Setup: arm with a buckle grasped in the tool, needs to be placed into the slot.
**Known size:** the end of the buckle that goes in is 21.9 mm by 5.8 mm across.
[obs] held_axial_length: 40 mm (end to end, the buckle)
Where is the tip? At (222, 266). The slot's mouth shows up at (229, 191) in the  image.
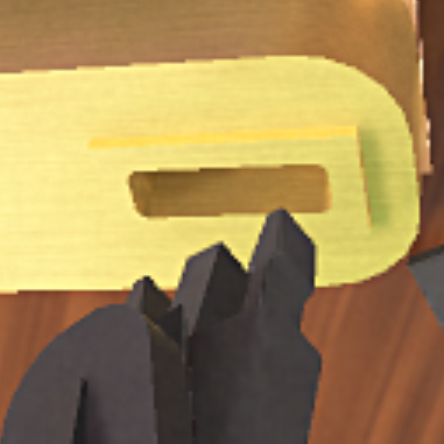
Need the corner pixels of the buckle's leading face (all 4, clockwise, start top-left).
(132, 282), (283, 206), (318, 248), (167, 321)
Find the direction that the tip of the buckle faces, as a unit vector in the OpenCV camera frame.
[0.25, -0.52, 0.82]
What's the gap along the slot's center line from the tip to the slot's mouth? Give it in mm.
19.2 mm
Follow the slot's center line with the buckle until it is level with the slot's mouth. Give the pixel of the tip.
(245, 144)
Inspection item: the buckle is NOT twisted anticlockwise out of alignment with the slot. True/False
False
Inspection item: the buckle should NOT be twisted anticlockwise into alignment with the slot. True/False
True
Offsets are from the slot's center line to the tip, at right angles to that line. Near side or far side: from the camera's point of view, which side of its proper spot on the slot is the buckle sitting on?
Near side
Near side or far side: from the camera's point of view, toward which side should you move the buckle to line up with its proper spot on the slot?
Far side
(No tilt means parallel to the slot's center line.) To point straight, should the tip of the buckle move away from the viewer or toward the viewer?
toward
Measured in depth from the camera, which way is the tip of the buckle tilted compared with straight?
Away from the camera
